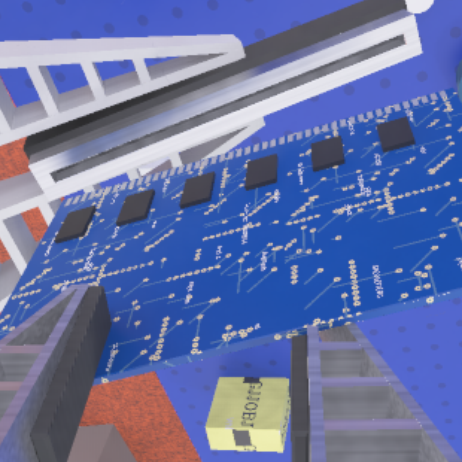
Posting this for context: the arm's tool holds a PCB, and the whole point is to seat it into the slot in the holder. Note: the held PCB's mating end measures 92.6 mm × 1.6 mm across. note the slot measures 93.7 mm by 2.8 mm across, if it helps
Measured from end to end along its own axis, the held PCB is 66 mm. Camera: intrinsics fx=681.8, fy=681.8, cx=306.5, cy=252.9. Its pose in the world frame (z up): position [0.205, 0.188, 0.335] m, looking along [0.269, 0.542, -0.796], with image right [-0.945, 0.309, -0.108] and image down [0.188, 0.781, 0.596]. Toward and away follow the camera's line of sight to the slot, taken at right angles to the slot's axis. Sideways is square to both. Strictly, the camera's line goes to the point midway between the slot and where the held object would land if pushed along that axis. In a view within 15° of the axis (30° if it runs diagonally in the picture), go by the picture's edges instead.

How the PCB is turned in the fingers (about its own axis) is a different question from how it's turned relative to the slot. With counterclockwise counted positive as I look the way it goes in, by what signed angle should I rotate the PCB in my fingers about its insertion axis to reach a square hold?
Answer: -17°
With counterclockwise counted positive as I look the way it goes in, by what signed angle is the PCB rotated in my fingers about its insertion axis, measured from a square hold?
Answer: 17°
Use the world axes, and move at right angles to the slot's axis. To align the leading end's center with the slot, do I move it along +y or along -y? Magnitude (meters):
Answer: -y, 0.0034 m
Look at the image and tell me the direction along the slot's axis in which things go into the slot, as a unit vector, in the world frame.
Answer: [0.37, 0.00, -0.93]
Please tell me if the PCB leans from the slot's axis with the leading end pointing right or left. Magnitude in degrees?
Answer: Right, 14 deg
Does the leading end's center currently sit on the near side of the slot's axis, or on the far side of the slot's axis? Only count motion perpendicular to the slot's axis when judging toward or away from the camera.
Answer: Far side
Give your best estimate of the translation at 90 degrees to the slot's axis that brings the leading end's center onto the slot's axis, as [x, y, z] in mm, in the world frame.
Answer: [-0.1, -3.4, 0.0]
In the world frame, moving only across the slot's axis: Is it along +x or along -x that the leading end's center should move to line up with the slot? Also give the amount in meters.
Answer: -x, 0.0001 m
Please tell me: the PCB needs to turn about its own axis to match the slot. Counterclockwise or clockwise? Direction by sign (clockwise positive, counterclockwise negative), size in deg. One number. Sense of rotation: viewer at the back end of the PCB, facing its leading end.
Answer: 0
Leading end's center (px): (250, 148)
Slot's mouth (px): (231, 107)
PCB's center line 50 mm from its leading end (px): (235, 282)
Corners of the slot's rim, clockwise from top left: (55, 171), (399, 35), (401, 46), (60, 180)
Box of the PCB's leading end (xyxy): [72, 90, 443, 202]
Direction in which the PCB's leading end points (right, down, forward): [-0.02, -0.57, 0.82]
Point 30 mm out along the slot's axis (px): (253, 151)
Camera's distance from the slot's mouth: 17.4 cm
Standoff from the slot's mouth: 0.0205 m
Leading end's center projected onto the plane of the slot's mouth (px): (236, 119)
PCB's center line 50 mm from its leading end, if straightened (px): (304, 257)
